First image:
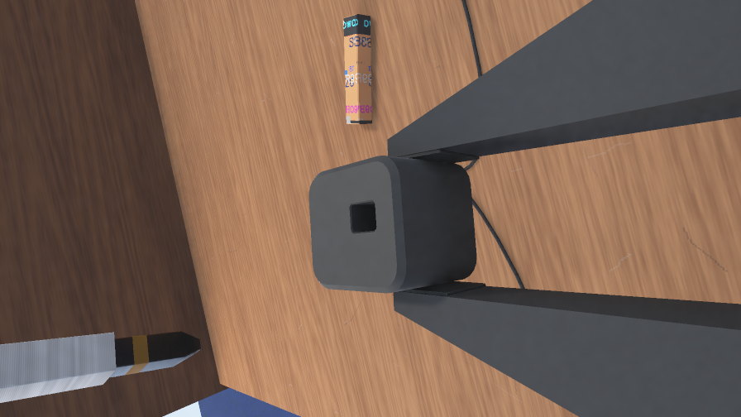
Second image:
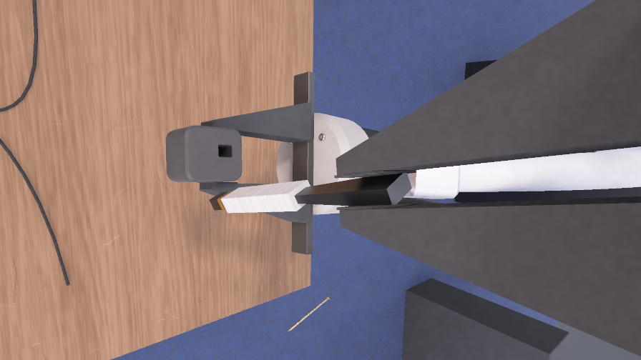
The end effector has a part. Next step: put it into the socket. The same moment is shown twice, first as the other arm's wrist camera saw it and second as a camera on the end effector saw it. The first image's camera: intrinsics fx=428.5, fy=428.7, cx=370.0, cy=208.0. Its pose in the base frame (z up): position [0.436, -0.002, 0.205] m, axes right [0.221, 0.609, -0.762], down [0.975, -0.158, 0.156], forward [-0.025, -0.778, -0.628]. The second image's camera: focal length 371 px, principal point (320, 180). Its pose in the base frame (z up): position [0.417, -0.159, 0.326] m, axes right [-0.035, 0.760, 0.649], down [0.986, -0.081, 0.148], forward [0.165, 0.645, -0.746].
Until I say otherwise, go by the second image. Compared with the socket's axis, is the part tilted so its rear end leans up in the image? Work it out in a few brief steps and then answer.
Tip at (213, 201)
50 mm back along its center line: (291, 196)
If it were straight, that would be at (288, 207)
The difference has a component of 11.3 px up in the image
At about 3.09 px/mm, that's 11.3 / 3.09 = 3.7 mm
Its rear end leans asin(3.7 / 50) = 4° that way, so its tip points down in the image
So: Yes

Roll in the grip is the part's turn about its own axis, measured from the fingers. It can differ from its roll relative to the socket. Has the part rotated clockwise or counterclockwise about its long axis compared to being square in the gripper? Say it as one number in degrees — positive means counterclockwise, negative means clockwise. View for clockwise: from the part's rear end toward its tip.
26

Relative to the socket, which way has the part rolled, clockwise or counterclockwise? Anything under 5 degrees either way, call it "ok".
Counterclockwise

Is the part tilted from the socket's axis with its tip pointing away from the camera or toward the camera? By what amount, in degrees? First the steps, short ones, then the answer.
If it were straight, the part would be seen about 28° from end-on
It's seen about 29° from end-on
Its rear end leans 29 - 28 = 1° away from the camera, so its tip points toward the camera
So: Toward, 1 degree

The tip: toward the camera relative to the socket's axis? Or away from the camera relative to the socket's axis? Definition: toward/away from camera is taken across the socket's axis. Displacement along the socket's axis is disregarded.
Toward

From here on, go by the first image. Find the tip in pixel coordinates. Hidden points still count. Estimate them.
(197, 346)

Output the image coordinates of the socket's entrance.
(362, 217)

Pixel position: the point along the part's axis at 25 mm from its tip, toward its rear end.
(40, 368)

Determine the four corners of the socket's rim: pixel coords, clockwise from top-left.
(350, 204), (373, 200), (375, 230), (351, 232)

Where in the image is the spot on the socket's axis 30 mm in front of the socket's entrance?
(220, 220)

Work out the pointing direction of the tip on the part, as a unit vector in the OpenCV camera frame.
[0.73, 0.07, 0.68]

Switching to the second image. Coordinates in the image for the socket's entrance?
(225, 151)

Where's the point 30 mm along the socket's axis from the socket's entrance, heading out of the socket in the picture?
(259, 147)

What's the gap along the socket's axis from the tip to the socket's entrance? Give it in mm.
27.0 mm

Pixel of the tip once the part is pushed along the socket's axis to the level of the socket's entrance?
(185, 199)

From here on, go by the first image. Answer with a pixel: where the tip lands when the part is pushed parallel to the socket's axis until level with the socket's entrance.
(311, 321)

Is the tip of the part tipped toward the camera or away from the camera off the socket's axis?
Away

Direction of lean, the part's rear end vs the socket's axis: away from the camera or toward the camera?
Toward

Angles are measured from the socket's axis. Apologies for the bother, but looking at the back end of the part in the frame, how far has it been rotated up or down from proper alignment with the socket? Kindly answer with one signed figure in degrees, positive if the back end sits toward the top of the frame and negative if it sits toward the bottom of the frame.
+4°

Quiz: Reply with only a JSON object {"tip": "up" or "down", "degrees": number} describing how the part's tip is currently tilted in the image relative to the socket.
{"tip": "down", "degrees": 4}
